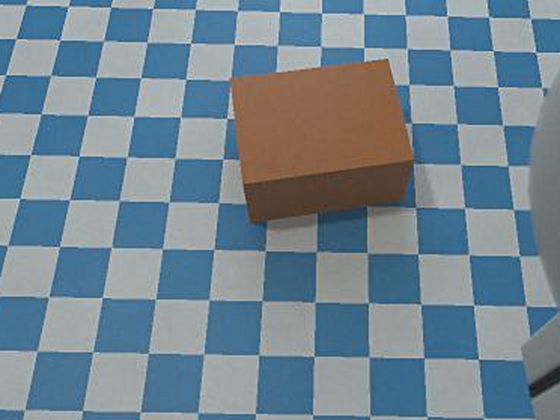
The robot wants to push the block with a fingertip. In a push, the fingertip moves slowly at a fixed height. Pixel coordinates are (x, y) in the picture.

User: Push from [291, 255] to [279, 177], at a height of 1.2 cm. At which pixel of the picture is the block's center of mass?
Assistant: [318, 141]

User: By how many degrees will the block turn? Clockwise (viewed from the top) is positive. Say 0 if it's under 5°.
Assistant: 24
